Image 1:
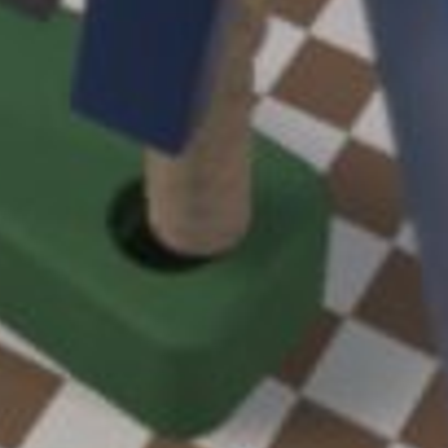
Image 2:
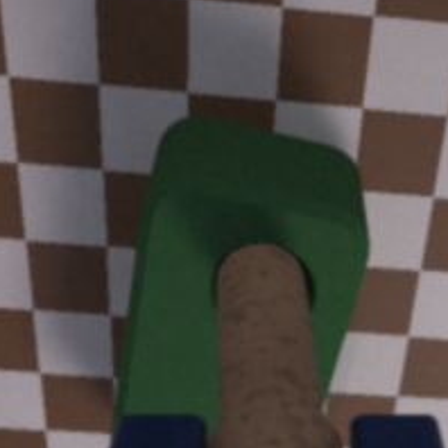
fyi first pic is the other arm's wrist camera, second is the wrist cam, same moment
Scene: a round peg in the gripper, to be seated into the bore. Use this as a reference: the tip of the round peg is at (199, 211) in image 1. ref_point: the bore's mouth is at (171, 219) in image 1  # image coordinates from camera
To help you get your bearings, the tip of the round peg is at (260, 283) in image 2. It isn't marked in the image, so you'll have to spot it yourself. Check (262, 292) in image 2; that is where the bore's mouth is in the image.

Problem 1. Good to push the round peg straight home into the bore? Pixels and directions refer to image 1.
Not yet. Swing the round peg's rear end 3 deg further from the camera, pivoting on its tip. Shift the round peg 3.3 mm to the left and 1.3 mm further from the camera. Then push it straight in.
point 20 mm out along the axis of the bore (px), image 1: (173, 117)
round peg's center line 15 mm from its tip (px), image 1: (199, 139)
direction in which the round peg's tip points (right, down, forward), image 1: [0.05, 0.63, 0.77]
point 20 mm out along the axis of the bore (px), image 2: (259, 373)
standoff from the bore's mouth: 3.9 mm
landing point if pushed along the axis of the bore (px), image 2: (261, 269)
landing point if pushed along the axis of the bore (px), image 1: (198, 230)
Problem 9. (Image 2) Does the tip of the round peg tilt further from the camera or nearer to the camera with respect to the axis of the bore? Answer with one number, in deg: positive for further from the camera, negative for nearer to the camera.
0
